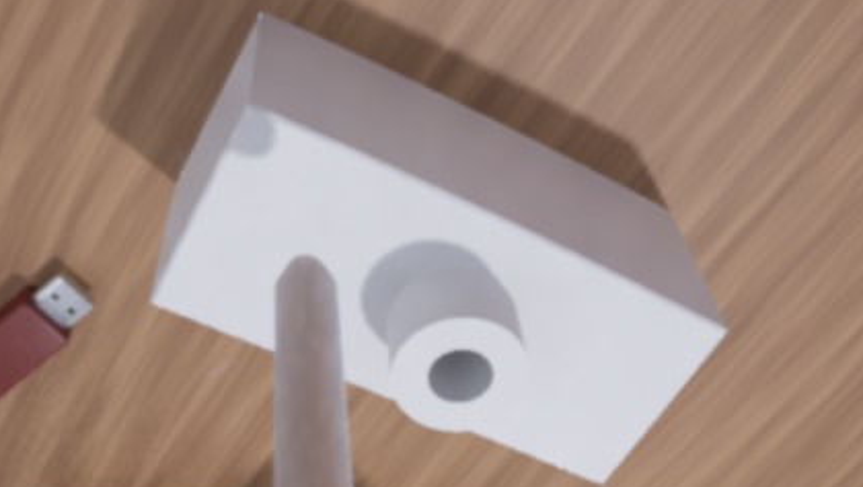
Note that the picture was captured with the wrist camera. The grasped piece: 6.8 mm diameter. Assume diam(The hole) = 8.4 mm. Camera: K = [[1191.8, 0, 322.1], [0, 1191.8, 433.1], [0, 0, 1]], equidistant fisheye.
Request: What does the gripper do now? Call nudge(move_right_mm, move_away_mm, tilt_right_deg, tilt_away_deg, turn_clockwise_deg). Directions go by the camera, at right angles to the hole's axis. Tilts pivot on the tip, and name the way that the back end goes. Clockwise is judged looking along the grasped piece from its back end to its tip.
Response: nudge(17.0, 21.1, -2, -1, 0)
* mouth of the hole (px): (460, 376)
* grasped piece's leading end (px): (305, 270)
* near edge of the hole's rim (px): (459, 349)
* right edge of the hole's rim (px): (493, 374)
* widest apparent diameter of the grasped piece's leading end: 37 px
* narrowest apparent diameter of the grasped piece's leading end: 31 px
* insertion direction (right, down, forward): [0.00, -0.63, 0.78]
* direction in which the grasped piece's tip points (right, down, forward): [-0.03, -0.64, 0.76]
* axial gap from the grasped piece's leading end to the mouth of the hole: 6.7 mm
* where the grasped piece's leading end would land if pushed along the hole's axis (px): (305, 239)
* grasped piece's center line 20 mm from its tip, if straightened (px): (302, 378)
